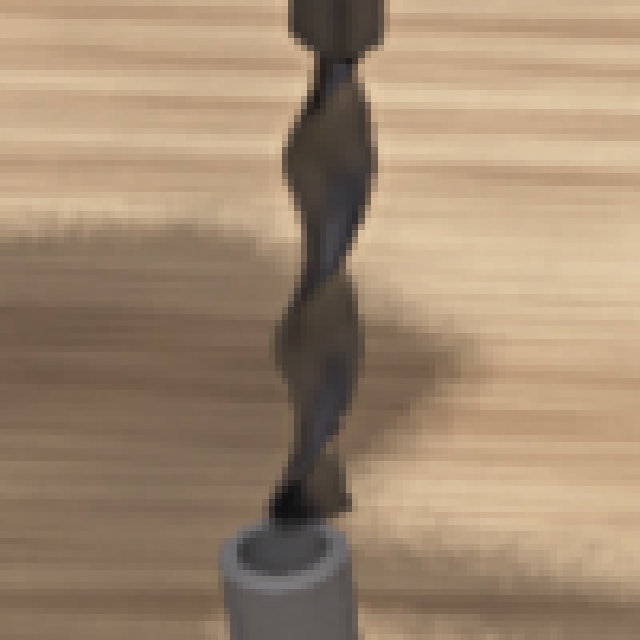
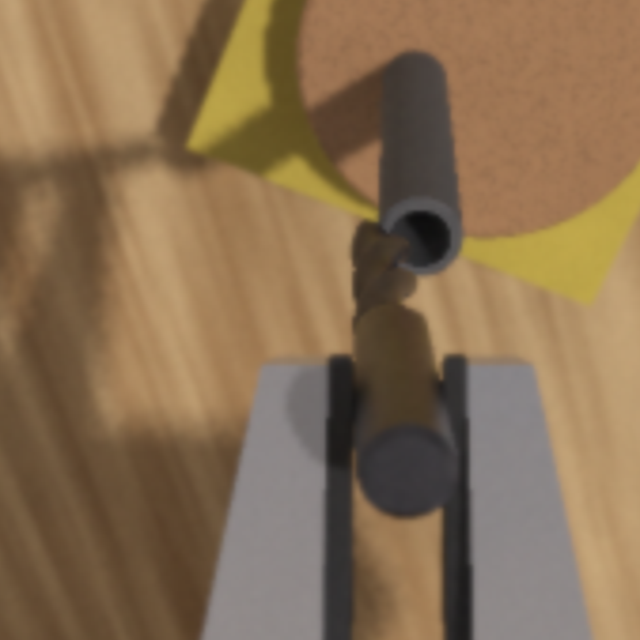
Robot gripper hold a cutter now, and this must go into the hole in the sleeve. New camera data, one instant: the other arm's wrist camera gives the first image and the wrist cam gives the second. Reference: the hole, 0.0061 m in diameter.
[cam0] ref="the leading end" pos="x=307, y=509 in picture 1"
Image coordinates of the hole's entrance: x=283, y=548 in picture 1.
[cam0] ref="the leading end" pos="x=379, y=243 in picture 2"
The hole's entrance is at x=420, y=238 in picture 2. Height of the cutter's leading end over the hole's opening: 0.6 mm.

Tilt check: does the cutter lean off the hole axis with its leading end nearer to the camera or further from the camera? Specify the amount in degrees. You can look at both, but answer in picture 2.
Further, 11°

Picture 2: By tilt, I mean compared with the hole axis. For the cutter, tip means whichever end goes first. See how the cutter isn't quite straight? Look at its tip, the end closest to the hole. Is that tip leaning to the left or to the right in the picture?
Left

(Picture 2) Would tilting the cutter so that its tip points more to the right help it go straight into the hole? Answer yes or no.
yes
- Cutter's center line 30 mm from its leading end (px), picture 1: x=330, y=138
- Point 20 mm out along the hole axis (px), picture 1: x=246, y=286
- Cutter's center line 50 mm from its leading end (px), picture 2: x=397, y=386
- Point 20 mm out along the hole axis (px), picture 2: x=423, y=324
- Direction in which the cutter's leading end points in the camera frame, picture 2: [-0.03, -0.19, 0.98]
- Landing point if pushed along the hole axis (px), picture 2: x=379, y=241
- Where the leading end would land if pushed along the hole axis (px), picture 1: x=308, y=516

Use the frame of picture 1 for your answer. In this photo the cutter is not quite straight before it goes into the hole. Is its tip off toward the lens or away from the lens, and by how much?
Away from the lens, 8°

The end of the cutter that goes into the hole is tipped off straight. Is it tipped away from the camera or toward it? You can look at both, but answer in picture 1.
away
